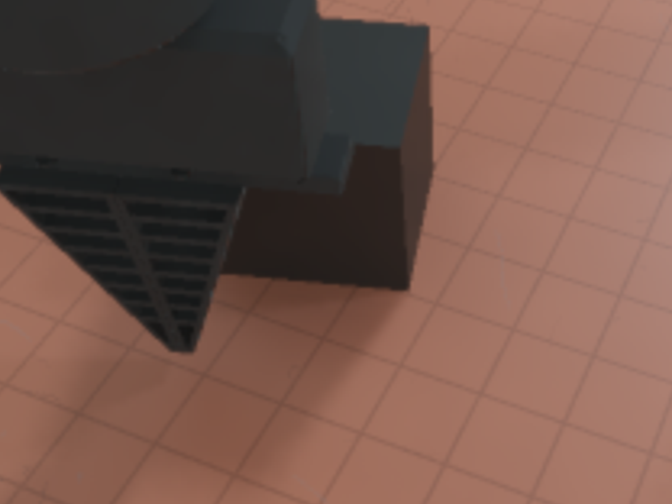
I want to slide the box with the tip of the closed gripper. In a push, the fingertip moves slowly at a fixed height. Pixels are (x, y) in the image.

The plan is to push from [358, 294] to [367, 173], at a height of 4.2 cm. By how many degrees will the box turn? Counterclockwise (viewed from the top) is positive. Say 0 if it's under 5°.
6
